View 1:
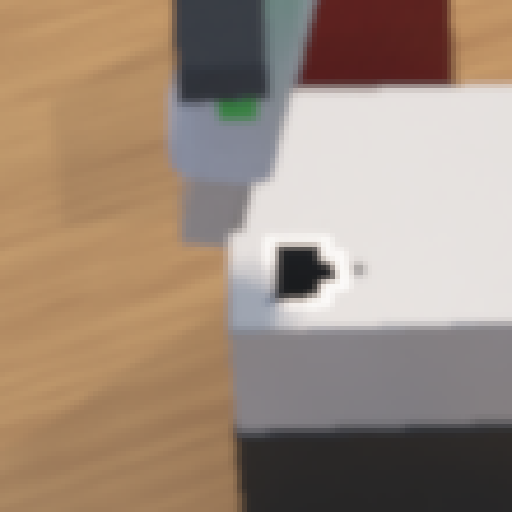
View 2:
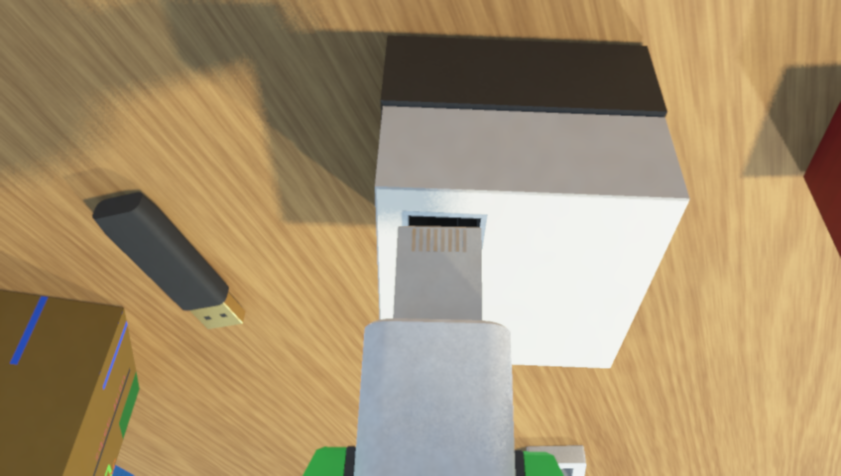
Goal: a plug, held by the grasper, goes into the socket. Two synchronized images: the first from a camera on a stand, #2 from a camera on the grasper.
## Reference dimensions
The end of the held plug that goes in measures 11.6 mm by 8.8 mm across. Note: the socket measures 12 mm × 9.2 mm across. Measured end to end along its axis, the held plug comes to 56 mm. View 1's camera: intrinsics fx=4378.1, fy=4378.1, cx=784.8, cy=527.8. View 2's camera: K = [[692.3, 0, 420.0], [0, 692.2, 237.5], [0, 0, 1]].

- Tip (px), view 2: (439, 237)
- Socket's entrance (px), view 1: (297, 272)
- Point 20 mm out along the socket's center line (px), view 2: (442, 332)
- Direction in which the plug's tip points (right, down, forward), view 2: [0.03, -0.89, 0.46]
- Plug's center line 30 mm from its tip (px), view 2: (434, 454)
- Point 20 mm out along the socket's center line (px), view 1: (290, 167)
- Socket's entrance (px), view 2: (443, 230)
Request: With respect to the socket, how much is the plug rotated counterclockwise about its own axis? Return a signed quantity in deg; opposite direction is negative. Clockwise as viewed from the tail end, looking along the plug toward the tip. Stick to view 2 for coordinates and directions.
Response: 2
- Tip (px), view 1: (203, 218)
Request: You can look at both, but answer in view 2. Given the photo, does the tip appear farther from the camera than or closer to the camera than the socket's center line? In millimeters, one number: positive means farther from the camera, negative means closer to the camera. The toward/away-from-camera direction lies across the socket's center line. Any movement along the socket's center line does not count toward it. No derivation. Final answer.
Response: -12.5
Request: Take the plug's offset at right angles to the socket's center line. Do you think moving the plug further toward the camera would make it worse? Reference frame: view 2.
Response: Yes
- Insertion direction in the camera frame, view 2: [0.03, -0.76, 0.64]
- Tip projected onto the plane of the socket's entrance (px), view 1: (208, 280)
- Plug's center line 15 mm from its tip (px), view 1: (220, 138)
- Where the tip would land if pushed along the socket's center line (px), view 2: (440, 177)
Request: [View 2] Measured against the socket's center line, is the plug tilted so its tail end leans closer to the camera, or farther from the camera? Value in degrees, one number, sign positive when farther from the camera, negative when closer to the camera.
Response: 12
